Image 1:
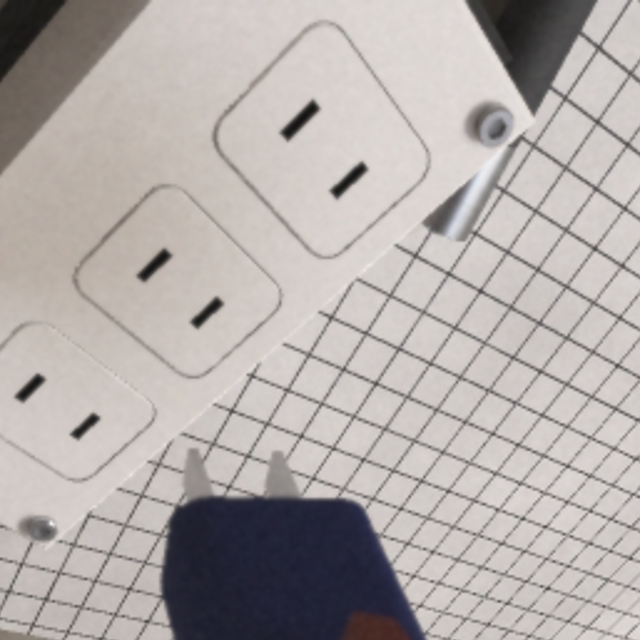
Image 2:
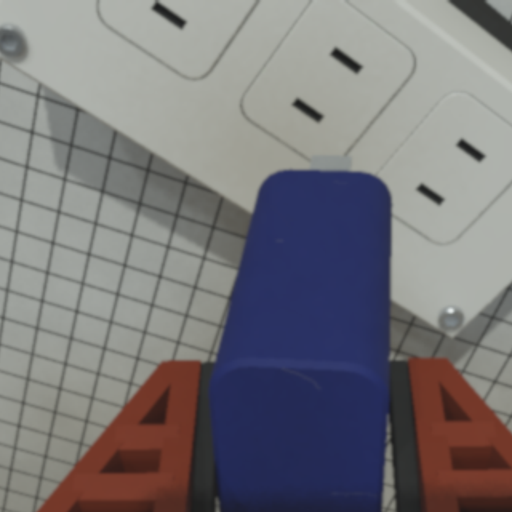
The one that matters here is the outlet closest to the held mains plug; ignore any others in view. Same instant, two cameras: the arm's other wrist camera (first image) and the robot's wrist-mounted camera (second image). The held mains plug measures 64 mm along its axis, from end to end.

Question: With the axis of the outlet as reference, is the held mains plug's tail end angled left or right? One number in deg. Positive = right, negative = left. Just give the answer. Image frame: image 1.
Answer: 4

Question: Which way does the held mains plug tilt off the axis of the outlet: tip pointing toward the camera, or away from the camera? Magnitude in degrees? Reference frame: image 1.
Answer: 3° away

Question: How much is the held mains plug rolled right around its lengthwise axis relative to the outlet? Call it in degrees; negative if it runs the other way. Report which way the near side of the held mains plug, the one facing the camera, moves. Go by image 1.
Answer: -36
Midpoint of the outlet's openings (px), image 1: (181, 289)
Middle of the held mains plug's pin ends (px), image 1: (231, 466)
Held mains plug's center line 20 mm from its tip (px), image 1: (264, 555)
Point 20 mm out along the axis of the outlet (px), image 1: (198, 360)
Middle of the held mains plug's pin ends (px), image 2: (331, 195)
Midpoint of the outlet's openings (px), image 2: (326, 86)
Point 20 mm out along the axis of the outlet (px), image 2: (328, 132)
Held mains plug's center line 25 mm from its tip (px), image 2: (321, 276)
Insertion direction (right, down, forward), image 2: [0.01, -0.65, 0.76]
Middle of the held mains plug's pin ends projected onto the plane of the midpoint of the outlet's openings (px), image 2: (328, 80)
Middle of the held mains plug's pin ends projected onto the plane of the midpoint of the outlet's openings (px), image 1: (187, 292)

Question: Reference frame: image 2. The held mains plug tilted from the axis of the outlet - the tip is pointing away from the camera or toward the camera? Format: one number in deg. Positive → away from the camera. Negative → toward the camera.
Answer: 3

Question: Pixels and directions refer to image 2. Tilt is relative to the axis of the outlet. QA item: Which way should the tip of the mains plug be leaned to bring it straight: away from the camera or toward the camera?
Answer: The tip should be leaned 3° toward the camera.
